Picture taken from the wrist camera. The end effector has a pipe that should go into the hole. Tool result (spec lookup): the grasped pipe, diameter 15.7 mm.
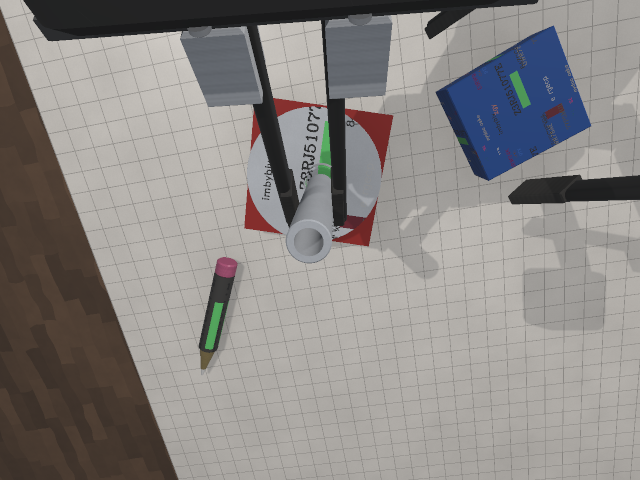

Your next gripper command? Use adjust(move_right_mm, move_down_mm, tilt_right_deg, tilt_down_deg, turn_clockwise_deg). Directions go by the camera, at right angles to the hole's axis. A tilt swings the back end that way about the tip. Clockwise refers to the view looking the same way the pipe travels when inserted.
adjust(0.0, -0.8, 0, 0, 0)
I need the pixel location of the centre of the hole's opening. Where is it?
(320, 183)
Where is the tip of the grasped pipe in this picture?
(320, 187)
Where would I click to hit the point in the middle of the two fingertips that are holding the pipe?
(316, 214)
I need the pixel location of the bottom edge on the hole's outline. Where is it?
(320, 198)
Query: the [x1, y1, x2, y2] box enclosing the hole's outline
[305, 168, 336, 198]
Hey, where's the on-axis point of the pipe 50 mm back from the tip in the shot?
(316, 207)
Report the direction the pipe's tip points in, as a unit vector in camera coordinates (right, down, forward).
[0.04, -0.31, 0.95]
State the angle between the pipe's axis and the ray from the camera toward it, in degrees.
10.6°
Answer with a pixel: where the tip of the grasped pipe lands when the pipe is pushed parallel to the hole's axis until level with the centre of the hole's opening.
(321, 184)
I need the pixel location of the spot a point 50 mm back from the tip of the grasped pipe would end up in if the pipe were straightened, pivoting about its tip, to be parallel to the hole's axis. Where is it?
(316, 206)
